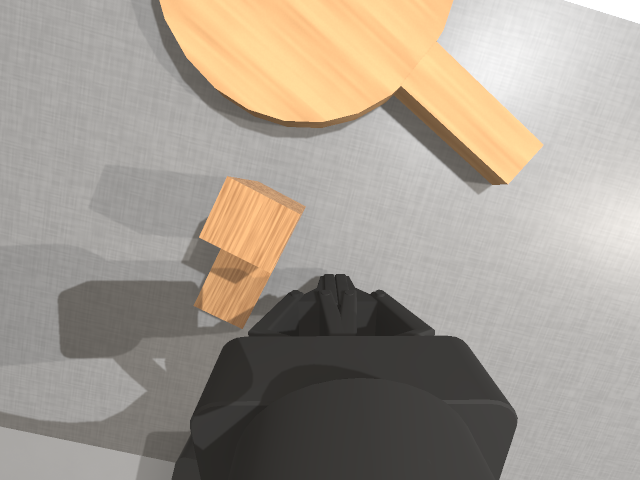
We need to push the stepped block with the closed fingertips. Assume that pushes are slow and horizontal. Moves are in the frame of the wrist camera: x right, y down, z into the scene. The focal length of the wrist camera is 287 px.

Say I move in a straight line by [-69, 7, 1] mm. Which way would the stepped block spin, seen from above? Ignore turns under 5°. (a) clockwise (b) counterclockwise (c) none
a
